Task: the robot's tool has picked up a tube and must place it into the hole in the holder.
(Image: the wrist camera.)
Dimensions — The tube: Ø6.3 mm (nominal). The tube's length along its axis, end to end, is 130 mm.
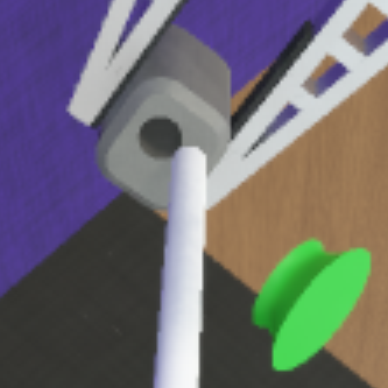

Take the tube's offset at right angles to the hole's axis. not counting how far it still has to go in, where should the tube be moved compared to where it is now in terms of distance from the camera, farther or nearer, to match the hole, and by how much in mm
nearer, 3.0 mm

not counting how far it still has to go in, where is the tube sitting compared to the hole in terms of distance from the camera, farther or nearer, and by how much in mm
farther, 3.0 mm

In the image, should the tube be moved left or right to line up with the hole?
Left

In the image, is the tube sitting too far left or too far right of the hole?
Right
